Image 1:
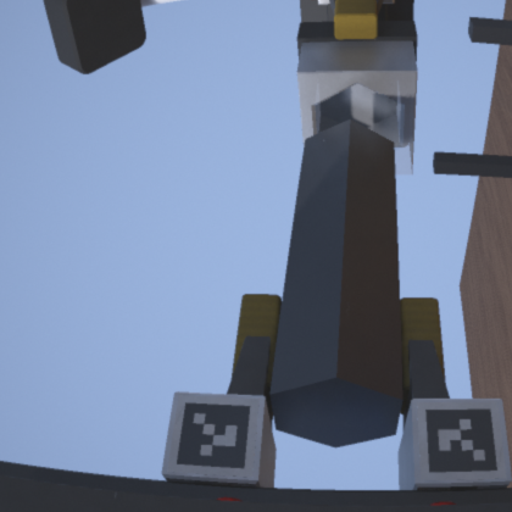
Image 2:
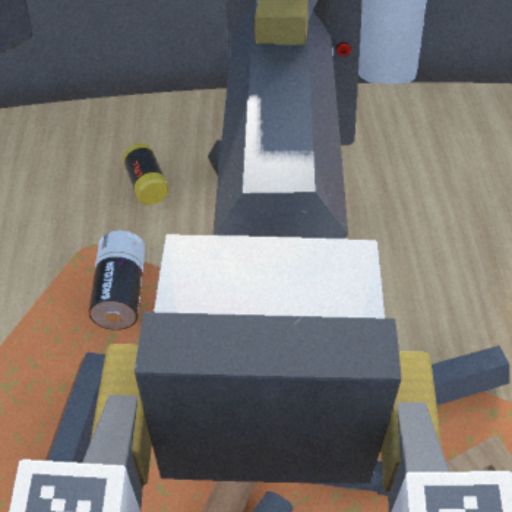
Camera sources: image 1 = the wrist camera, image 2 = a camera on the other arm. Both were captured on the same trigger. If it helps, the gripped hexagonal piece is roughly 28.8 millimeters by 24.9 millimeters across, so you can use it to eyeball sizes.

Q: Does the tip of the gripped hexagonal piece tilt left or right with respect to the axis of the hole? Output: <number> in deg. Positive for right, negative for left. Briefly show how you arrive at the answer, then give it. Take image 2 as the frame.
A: Tip at [280, 235]
50 mm back along its center line: [280, 97]
If it were straight, that would be at [282, 100]
The difference has a component of 1.9 px left
At about 3.85 px/mm, that's 1.9 / 3.85 = 0.5 mm
Its rear end leans asin(0.5 / 50) = 1° that way, so its tip points right
So: 1
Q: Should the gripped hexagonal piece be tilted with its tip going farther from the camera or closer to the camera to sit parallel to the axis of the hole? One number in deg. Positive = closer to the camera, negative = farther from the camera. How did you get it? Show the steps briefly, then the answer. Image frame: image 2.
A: Tip at [280, 235]
50 mm back along its center line: [280, 97]
If it were straight, that would be at [282, 100]
The difference has a component of 3.2 px closer to the camera
At about 3.13 px/mm, that's 3.2 / 3.13 = 1.0 mm
Its rear end leans asin(1.0 / 50) = 1° that way, so its tip points farther from the camera
So: 1
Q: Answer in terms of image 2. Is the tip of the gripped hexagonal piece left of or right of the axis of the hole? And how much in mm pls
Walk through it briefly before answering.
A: Tip at [280, 235], hole at [269, 296]
Gap along the axis ≈ 14.6 mm
Pushed straight in, it lands at [279, 287]
Its miss has a component of 9.3 px right
Scale that way ≈ 5.02 px/mm
Offset = 9.3 / 5.02 = 1.9 mm
So: right, 1.9 mm
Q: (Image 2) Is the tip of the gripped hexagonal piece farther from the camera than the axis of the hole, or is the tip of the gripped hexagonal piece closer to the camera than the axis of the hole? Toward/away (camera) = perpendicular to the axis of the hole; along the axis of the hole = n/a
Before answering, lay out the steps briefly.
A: Image 2: tip at [280, 235], hole at [269, 296]
Image 1: tip at [349, 160], hole at [358, 126]
Let g be the gap along the axis, d the offset away from image 2's camera, and s the offset to the right in image 2
s ≈ 1.9 mm
In image 2 it looks 12.9 mm out along the axis: 0.76 g - 0.65 d + 0.01 s = 12.9
In image 1 it looks -2.7 mm across the axis (right is positive): 1.0 d + 0.01 s = -2.7
Solving: g = 14.6 mm, d = -2.7 mm
So: closer
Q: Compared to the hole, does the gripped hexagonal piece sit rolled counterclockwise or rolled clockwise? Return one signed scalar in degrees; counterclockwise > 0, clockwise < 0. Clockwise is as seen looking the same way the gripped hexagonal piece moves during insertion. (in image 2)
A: -3
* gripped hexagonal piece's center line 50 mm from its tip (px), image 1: [342, 294]
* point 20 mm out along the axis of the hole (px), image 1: [358, 167]
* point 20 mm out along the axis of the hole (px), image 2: [271, 226]
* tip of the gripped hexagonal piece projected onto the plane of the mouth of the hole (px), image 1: [349, 131]
